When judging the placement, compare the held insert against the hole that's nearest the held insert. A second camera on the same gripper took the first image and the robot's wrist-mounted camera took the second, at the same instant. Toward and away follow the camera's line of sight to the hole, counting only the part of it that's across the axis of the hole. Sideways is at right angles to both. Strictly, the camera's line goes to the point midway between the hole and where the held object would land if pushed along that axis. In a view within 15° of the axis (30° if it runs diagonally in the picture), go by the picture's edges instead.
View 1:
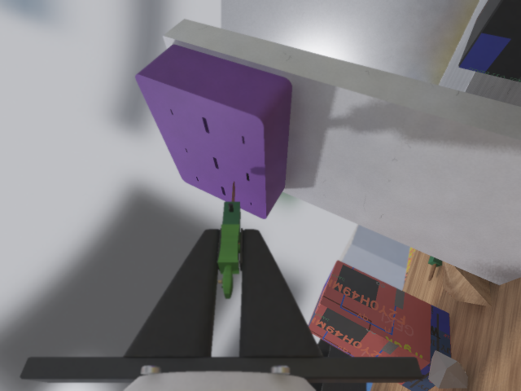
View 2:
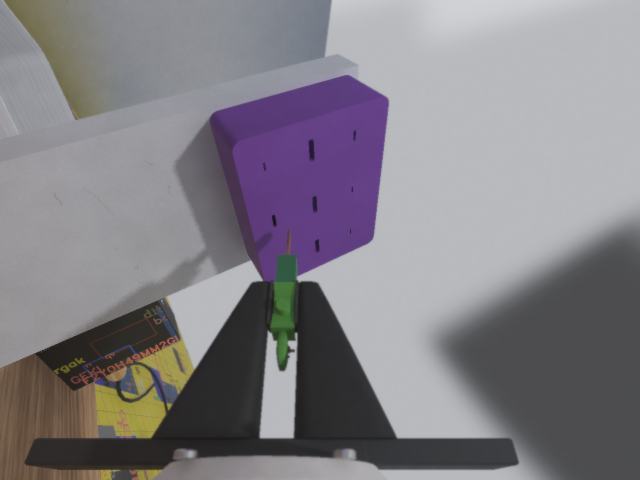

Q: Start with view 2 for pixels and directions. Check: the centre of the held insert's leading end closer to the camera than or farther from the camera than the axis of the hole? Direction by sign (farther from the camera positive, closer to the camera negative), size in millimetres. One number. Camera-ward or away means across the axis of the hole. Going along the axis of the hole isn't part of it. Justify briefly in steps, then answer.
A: View 2: tip at [289, 231], hole at [274, 220]
View 1: tip at [234, 183], hole at [247, 177]
Let g be the gap along the axis, d the offset away from view 2's camera, and s the offset to the right in view 2
s ≈ 2.4 mm
In view 2 it looks 7.3 mm out along the axis: 0.71 g + 0.71 d - 0.01 s = 7.3
In view 1 it looks 6.4 mm out along the axis: 0.88 g - 0.35 d + 0.33 s = 6.4
Solving: g = 7.5 mm, d = 2.8 mm
=> 2.8
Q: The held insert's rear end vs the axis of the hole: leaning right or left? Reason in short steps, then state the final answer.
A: Tip at [289, 231]
50 mm back along its center line: [282, 351]
If it were straight, that would be at [357, 324]
The difference has a component of 76.9 px left
At about 3.1 px/mm, that's 76.9 / 3.1 = 24.8 mm
Its rear end leans asin(24.8 / 50) = 30° that way, so its tip points right
=> left
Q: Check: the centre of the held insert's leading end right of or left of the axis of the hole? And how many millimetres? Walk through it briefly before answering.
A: Tip at [289, 231], hole at [274, 220]
Gap along the axis ≈ 7.6 mm
Pushed straight in, it lands at [281, 221]
Its miss has a component of 5.7 px right
Scale that way ≈ 2.37 px/mm
Offset = 5.7 / 2.37 = 2.4 mm
=> 2.4 mm right
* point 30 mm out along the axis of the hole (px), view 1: [215, 223]
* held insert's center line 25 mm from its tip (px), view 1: [231, 226]
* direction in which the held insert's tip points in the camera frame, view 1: [0.00, -0.80, 0.61]
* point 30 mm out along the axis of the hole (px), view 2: [308, 268]
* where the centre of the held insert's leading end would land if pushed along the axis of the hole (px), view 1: [242, 172]
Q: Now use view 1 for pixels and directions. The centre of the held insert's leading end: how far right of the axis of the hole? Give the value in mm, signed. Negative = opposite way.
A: -3.6
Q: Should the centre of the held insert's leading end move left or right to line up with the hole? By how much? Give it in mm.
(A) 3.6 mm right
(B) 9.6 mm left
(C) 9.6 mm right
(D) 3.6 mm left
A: A
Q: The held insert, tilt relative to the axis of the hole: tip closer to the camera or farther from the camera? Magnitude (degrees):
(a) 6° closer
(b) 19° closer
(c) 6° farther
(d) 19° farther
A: d
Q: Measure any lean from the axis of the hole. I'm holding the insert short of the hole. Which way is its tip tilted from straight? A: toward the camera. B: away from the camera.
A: B
